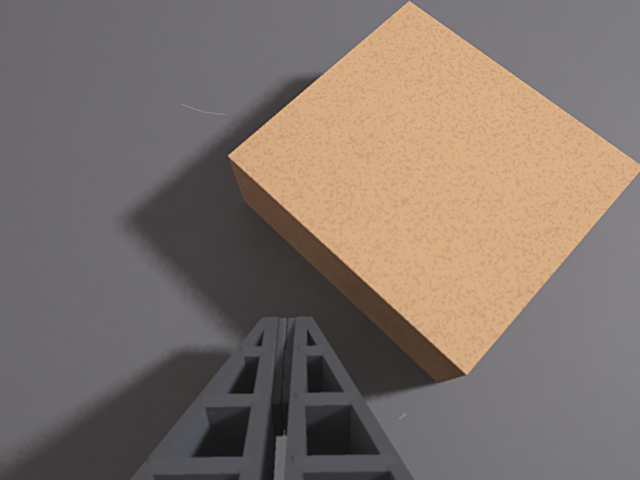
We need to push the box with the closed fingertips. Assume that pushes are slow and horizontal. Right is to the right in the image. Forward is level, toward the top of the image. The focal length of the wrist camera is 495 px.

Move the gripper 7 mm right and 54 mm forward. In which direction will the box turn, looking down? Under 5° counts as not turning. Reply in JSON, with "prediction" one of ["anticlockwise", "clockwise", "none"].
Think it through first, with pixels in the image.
The push goes from (288, 334) to (313, 168).
In the image, it goes mostly up.
The center of mass is at (423, 186).
The push's line passes left of the center of mass.
Pushing up, left of the center of mass, turns it clockwise.
Answer: {"prediction": "clockwise"}

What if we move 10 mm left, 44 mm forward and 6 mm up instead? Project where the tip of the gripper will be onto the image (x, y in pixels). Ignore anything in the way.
(257, 188)

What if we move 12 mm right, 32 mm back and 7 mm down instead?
(331, 452)

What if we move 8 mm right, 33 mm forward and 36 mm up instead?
(312, 174)
